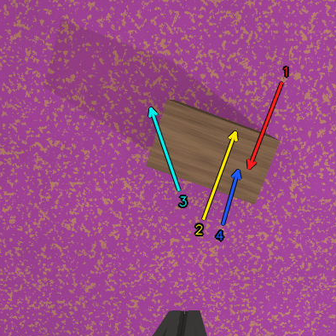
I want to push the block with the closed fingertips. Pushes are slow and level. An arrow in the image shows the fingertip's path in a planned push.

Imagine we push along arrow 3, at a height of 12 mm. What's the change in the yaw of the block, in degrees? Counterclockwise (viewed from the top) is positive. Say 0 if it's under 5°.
-40

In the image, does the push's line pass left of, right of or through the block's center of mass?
Left of it
